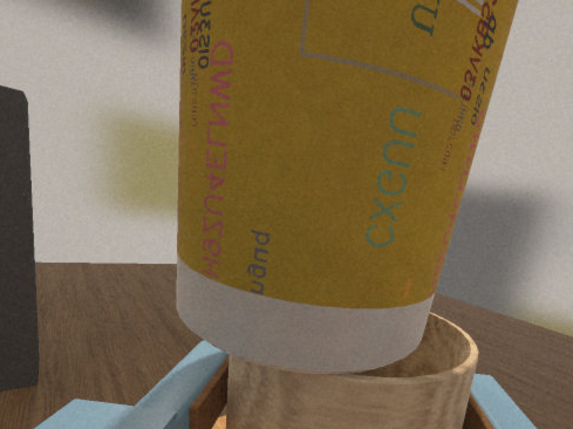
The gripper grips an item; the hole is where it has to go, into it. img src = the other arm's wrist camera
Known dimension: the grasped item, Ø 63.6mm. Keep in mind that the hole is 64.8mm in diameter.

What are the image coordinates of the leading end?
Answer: (304, 309)

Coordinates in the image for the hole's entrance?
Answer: (352, 320)

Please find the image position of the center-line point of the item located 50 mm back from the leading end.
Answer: (334, 108)

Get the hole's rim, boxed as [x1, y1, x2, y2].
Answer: [239, 291, 470, 377]

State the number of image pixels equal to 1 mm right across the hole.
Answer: 3.4

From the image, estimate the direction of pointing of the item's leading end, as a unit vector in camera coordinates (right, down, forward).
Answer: [-0.16, 0.94, 0.31]

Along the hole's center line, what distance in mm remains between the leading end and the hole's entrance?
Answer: 3.5 mm

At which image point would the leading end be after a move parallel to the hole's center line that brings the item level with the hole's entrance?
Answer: (302, 321)

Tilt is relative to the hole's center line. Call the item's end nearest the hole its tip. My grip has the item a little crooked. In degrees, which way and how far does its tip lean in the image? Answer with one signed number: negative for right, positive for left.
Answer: 3°

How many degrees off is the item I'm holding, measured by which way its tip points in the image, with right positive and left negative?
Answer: -3°

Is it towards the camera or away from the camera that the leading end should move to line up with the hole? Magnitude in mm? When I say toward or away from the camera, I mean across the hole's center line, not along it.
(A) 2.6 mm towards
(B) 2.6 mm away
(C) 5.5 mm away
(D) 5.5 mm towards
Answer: C

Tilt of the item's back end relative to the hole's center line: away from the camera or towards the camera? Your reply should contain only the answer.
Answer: Towards

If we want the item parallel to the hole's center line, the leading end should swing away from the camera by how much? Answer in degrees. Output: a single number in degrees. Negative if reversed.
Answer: -6

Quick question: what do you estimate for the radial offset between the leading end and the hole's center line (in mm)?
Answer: 15.2 mm
